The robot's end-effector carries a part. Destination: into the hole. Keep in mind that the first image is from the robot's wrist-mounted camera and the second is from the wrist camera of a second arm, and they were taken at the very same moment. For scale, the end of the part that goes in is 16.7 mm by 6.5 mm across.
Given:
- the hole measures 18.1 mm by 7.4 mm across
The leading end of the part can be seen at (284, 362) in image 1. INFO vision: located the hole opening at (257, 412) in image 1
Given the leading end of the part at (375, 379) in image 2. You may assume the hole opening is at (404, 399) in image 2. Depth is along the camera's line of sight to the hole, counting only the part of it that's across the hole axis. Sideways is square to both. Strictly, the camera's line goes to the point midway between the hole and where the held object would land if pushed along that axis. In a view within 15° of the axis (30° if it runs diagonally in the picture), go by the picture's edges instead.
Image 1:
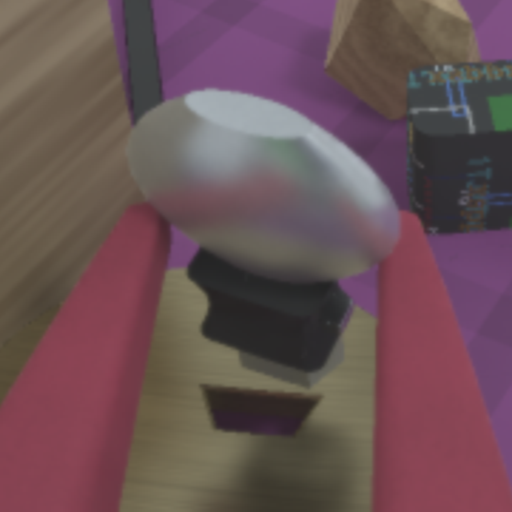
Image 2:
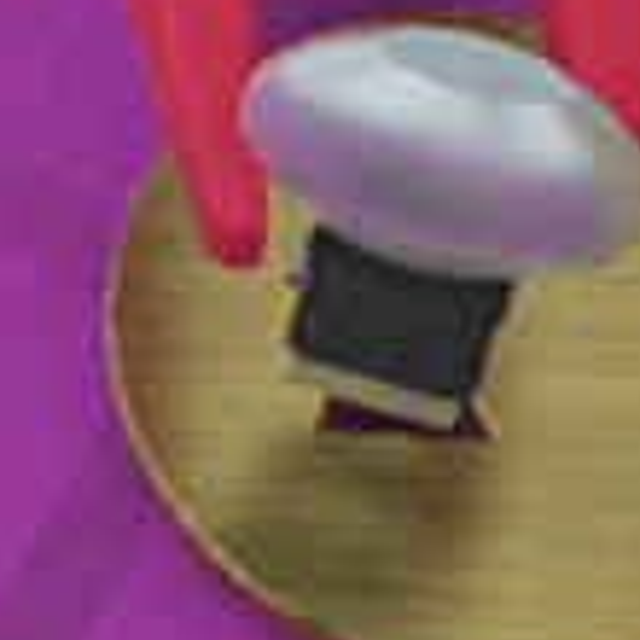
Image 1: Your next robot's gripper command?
Turn the part 16 deg counterclockwise, as seen from its rear end. Shift the part 5.2 mm left and 1.8 mm to the near side. Then push it straight in.
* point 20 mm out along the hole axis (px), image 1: (244, 340)
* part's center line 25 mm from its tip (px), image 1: (269, 264)
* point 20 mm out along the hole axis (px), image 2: (436, 309)
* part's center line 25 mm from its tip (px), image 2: (416, 249)
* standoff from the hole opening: 10.4 mm
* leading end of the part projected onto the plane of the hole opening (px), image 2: (361, 424)
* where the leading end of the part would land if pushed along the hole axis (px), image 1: (289, 398)
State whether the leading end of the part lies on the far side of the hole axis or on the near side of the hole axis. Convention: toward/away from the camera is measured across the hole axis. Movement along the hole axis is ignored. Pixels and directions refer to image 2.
near side
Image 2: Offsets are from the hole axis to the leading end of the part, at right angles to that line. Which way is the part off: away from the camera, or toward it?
toward
